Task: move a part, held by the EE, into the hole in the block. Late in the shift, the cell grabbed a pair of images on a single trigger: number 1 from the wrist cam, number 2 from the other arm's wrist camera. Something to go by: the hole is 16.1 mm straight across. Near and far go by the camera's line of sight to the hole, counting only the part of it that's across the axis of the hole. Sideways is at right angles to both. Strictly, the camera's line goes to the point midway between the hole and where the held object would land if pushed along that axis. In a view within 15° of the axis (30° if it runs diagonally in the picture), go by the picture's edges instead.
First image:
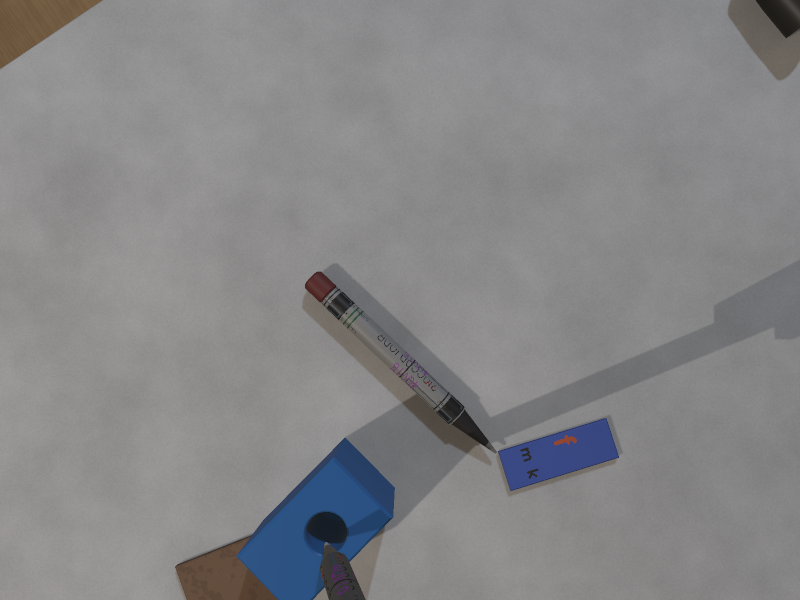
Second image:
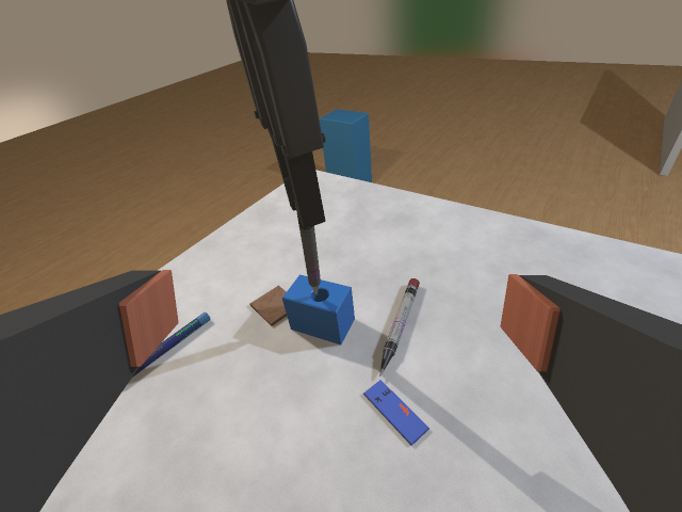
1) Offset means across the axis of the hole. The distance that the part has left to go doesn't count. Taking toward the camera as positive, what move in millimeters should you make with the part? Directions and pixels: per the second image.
-0.7 mm
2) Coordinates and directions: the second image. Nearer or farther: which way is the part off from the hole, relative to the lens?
Nearer
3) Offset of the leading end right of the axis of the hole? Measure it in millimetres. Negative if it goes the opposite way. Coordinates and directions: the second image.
-3.0
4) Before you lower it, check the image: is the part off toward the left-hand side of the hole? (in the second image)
Yes
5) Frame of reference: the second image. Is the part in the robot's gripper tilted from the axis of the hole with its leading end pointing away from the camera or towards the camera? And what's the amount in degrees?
15° away
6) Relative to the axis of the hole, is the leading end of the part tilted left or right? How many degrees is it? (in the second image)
2° left
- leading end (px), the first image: (326, 543)
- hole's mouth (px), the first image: (326, 533)
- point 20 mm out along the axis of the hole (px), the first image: (318, 553)
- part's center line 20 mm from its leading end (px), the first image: (334, 564)
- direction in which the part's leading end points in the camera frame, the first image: [-0.26, 0.04, 0.96]
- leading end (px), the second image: (316, 294)
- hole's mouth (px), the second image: (319, 294)
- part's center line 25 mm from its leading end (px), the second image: (314, 279)
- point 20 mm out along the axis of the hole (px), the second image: (316, 277)
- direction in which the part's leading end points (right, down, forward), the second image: [0.02, 0.58, 0.81]
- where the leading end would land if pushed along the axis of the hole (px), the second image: (316, 295)
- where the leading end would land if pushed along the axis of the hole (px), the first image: (326, 541)
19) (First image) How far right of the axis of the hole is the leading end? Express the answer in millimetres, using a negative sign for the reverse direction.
+1.2
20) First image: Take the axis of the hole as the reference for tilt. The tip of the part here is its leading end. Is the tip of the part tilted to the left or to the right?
The tip is tilted to the left.
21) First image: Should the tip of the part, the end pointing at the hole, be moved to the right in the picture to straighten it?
Yes
